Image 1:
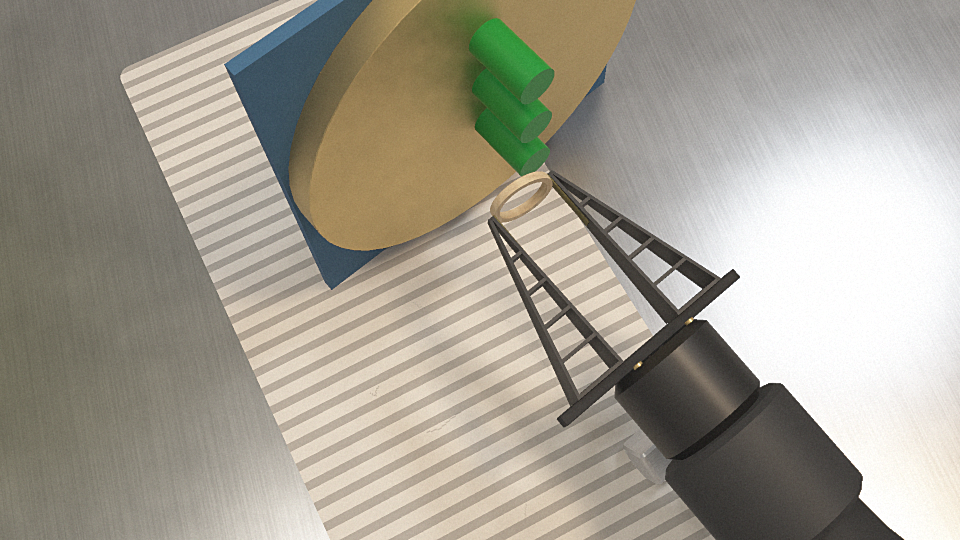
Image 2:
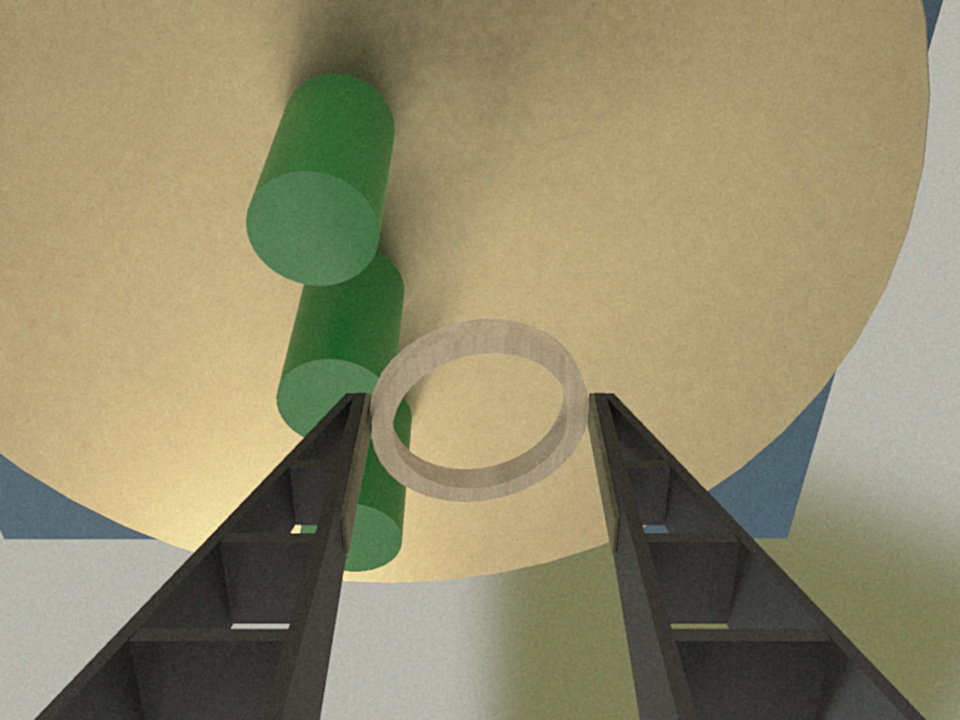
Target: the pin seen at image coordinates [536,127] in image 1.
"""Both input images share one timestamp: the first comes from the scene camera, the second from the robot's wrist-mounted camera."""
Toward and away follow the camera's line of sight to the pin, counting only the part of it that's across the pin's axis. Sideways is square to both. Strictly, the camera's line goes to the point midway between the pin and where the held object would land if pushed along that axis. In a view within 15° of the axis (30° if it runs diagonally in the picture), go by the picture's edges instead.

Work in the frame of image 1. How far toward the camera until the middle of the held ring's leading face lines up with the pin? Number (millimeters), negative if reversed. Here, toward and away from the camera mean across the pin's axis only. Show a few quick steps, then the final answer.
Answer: Image 1: leading end at [518, 193], pin at [536, 127]
Image 2: leading end at [477, 405], pin at [334, 404]
Let g be the gap along the axis, d the offset away from image 1's camera, and s the offset to the right in image 1
s ≈ -30.2 mm
In image 1 it looks 17.3 mm out along the axis: 0.93 g + 0.37 d + 0.01 s = 17.3
In image 2 it looks -3.6 mm out along the axis: 0.67 g - 0.63 d + 0.41 s = -3.6
Solving: g = 17.2 mm, d = 4.3 mm
Answer: 4.3
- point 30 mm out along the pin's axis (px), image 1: [576, 166]
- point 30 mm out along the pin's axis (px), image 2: [312, 525]
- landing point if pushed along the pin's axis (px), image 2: [477, 341]
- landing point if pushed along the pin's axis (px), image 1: [496, 171]
